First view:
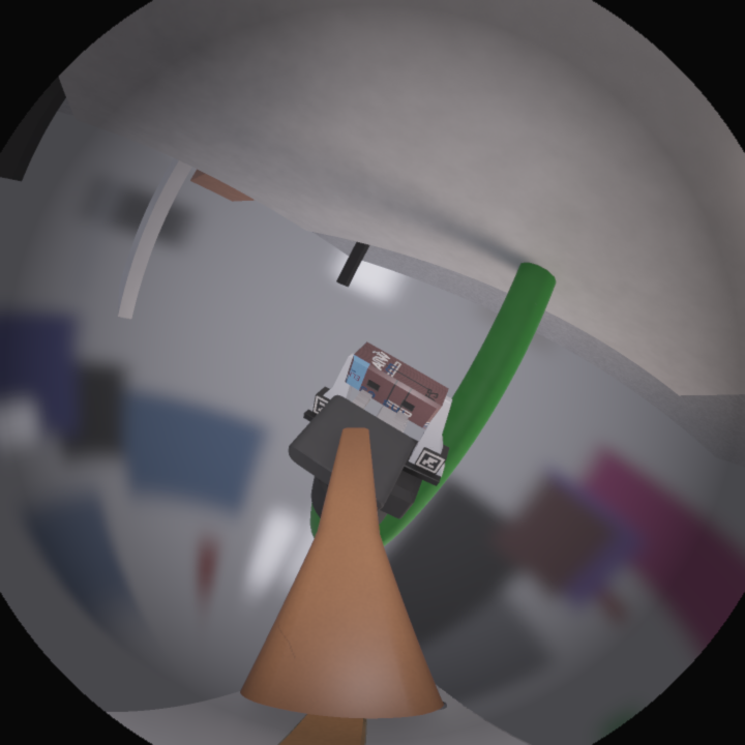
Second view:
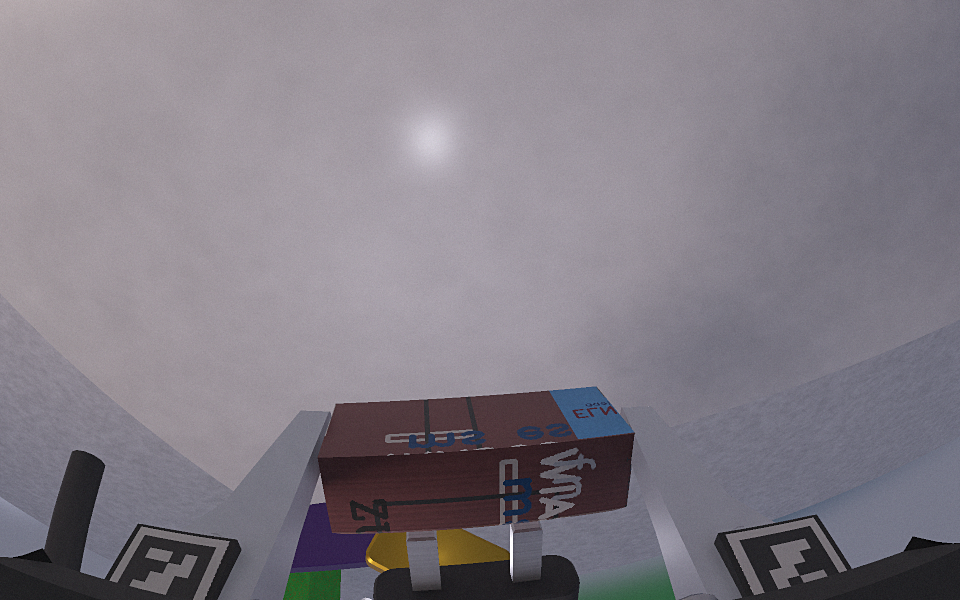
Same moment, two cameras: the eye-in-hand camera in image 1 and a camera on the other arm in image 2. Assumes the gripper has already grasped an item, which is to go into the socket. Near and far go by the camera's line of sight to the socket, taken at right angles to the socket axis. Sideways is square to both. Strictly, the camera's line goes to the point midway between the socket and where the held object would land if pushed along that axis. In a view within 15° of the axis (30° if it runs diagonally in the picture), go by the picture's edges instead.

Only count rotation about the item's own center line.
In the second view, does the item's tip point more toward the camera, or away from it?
toward
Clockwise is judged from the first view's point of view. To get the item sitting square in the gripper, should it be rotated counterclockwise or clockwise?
counterclockwise
